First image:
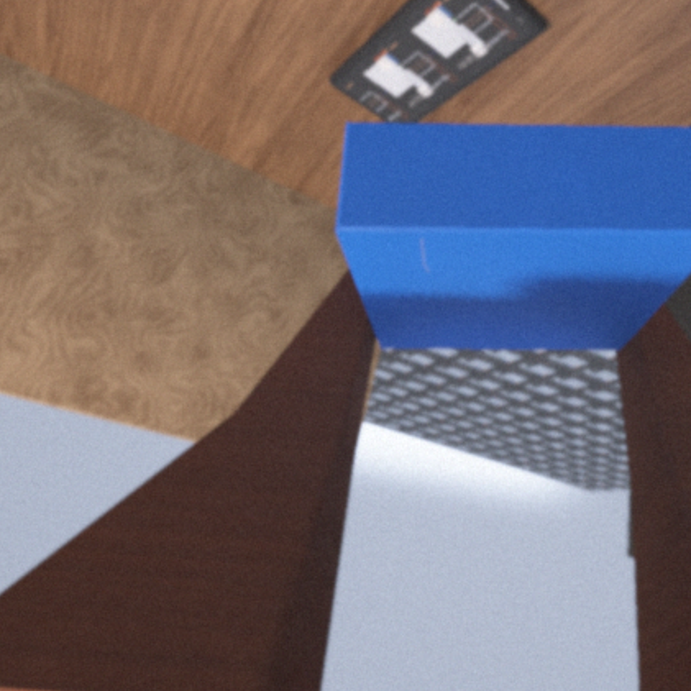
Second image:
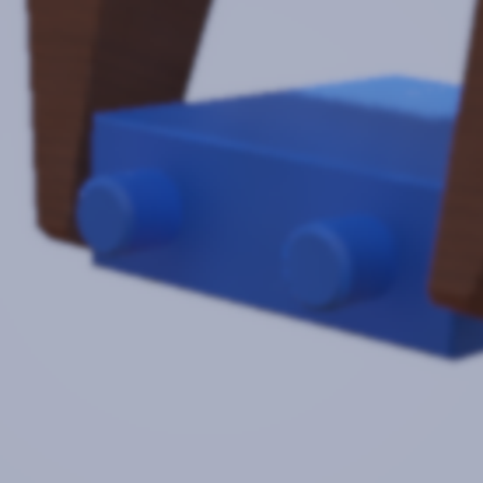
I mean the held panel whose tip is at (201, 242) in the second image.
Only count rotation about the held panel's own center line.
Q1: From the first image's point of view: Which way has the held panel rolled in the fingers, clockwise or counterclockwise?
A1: counterclockwise
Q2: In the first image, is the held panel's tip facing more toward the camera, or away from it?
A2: away
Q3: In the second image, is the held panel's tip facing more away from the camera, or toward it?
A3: toward
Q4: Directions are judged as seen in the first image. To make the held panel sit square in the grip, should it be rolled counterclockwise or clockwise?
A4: clockwise
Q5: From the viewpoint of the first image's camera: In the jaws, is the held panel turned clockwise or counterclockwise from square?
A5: counterclockwise
